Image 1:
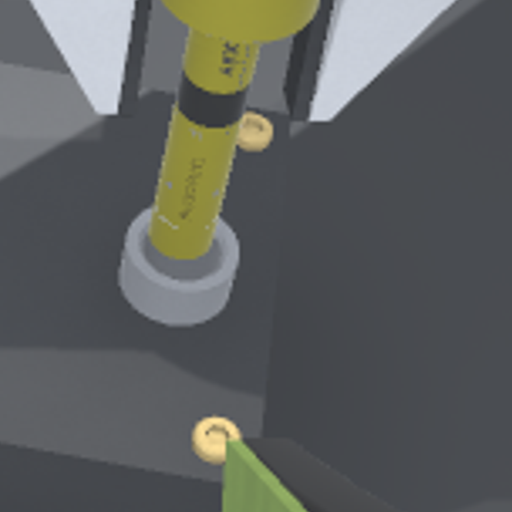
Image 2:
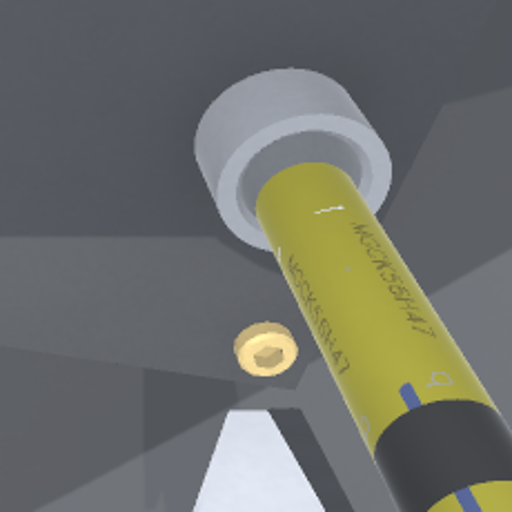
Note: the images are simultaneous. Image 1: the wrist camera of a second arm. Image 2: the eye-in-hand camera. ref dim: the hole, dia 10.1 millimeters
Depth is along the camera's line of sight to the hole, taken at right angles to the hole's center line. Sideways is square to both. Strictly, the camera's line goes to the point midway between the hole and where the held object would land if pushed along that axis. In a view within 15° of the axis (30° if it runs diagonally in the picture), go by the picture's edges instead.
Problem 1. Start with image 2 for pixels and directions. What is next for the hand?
It's lined up and straight, so slide it straight in.
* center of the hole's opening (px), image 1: x=183, y=246
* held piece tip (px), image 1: x=180, y=234
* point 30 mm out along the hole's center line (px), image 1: x=222, y=78
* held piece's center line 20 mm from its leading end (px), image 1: x=205, y=125
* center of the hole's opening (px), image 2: x=303, y=186
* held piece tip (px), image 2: x=305, y=202
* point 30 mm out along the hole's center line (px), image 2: x=484, y=503
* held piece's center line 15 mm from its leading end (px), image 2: x=381, y=339
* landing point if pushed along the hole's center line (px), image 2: x=296, y=185
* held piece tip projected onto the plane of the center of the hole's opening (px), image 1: x=178, y=245
